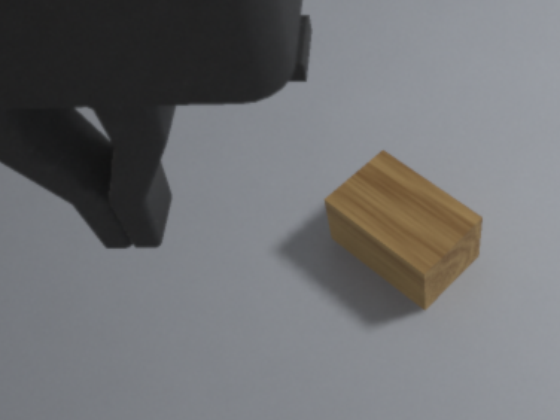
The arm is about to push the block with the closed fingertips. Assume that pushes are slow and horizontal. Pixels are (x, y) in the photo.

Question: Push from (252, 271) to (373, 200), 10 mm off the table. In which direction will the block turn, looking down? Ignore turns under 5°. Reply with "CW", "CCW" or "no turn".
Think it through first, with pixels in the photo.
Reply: In the photo, it goes mostly right.
The center of mass is at (403, 228). Projected to the push's height, it's at (404, 236).
The push's line passes above the center of mass.
Pushing right, above the center of mass, turns it clockwise.
Answer: CW
